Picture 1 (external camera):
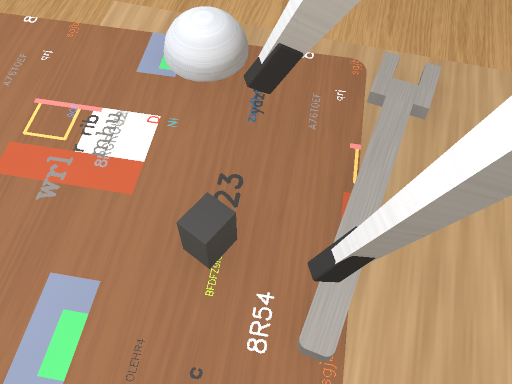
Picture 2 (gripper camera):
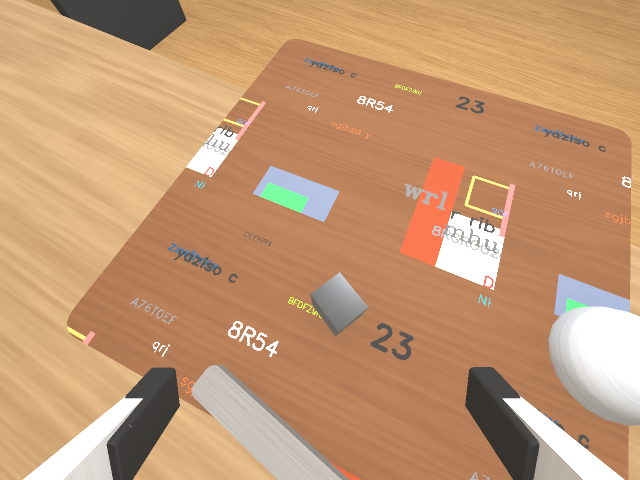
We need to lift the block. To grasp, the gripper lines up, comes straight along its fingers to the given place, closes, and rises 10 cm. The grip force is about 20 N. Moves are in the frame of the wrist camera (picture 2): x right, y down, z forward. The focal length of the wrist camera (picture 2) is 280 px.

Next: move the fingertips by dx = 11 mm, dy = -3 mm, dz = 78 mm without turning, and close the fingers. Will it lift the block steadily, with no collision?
Yes.

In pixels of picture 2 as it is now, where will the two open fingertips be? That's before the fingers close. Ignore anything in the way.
(257, 317) and (418, 317)

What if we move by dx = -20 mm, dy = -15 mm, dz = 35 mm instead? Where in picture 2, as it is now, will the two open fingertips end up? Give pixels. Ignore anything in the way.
(172, 317) and (385, 317)

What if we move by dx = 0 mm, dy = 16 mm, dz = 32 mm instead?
(213, 385) and (430, 385)

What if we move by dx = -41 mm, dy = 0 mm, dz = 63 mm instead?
(163, 330) and (339, 329)

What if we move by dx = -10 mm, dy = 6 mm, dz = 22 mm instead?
(181, 373) and (417, 373)

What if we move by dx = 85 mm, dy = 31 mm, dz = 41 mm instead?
(389, 405) and (593, 405)
